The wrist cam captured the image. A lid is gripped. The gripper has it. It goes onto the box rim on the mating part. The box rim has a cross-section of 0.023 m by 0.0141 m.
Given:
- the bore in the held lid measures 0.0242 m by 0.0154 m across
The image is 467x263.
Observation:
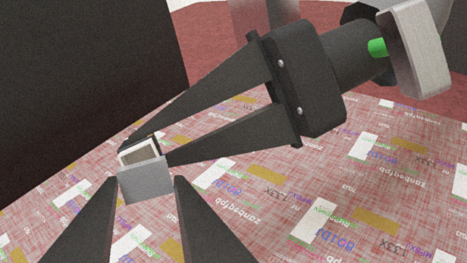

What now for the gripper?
Twist the lid 9° counterclockwise, as seen from its tail end. Move the lid 4 mm left and 9 mm toward the top of the picture. Then guide it straight on.
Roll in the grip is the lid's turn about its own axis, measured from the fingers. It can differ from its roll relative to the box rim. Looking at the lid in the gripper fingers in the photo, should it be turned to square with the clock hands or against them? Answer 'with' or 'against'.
with
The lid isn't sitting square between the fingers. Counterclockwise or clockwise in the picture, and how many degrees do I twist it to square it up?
Clockwise, 16°
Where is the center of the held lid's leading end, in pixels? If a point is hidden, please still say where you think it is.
[145, 177]
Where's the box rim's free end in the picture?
[139, 159]
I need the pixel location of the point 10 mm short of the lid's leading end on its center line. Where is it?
[145, 181]
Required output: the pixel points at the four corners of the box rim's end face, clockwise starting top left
[117, 157], [151, 141], [161, 162], [127, 177]
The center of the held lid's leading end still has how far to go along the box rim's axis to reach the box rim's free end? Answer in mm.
Can't tell exactly when looking along the axis: probably 0 to 17 mm. A side view would help.
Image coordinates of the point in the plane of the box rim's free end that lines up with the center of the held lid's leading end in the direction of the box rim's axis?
[146, 174]
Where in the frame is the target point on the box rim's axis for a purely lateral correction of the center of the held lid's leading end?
[139, 161]
